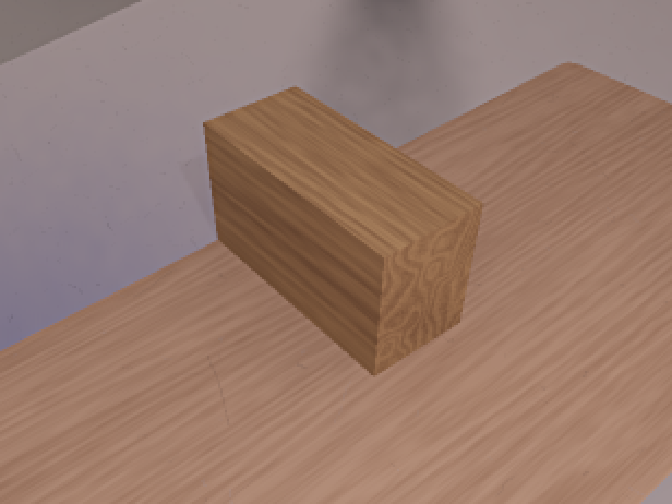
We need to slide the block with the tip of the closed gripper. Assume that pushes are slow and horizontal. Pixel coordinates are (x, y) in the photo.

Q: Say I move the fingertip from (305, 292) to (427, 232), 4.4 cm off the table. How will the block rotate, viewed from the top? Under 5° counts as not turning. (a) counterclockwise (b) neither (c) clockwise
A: a
